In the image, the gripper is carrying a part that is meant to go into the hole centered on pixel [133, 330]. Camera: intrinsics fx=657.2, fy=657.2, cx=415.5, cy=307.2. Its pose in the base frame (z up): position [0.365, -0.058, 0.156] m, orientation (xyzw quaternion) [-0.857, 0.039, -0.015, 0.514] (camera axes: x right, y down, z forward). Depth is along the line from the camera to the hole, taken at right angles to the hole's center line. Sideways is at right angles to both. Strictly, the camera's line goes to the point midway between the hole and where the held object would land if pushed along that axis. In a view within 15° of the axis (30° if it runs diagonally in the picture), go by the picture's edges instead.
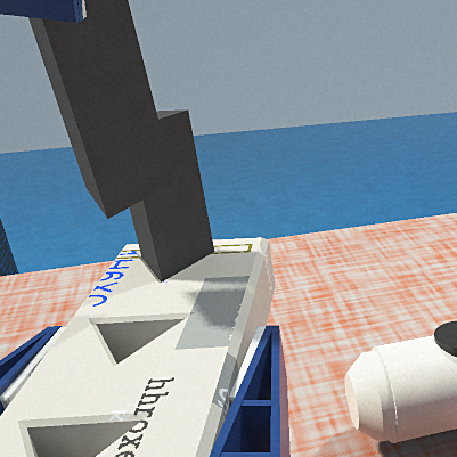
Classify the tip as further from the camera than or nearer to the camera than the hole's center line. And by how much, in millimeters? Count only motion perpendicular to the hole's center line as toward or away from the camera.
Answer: Further, 15.2 mm
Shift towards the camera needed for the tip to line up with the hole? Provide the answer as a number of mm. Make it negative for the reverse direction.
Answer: 15.2
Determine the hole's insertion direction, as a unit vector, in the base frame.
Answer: [0.01, 0.03, -1.00]
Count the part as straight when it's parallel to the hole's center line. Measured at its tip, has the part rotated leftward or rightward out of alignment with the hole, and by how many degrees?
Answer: Rightward, 2.8°
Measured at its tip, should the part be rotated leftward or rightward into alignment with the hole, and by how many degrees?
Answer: Leftward, 2.8°
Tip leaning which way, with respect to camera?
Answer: Away from the camera.
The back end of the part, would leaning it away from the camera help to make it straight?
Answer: Yes
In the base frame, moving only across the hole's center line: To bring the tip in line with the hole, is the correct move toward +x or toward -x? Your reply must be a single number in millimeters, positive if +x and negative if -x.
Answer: 1.0
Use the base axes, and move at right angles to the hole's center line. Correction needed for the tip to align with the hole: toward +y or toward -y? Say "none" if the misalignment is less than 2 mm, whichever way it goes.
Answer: -y
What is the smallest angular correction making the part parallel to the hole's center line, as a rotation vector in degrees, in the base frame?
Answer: [-5, 1, 0]
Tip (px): (123, 195)
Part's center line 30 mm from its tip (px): (79, 51)
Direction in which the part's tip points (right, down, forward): [0.03, 0.83, 0.56]
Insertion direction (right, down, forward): [0.02, 0.87, 0.49]
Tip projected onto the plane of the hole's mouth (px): (148, 295)
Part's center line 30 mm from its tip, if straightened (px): (86, 49)
